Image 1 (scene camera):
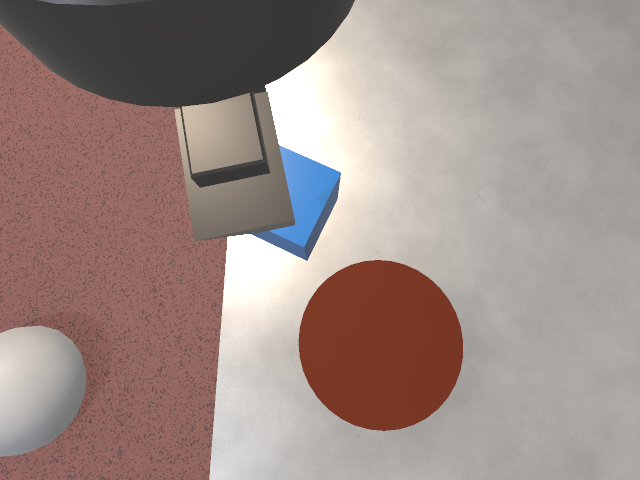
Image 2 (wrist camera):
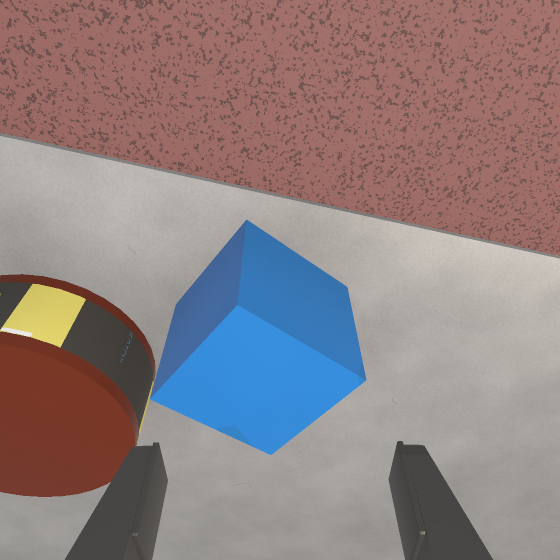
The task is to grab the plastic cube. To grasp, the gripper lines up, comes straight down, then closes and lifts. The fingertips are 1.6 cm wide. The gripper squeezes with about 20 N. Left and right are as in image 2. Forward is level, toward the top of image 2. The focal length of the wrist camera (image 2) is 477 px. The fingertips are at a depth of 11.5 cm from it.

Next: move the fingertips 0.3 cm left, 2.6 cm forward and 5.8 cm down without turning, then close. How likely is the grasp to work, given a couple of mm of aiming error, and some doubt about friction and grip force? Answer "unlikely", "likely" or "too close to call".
unlikely

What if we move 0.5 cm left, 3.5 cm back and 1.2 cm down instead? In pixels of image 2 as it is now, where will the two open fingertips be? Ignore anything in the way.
(170, 495) and (351, 494)

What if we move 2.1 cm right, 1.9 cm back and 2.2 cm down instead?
(257, 433) and (438, 432)
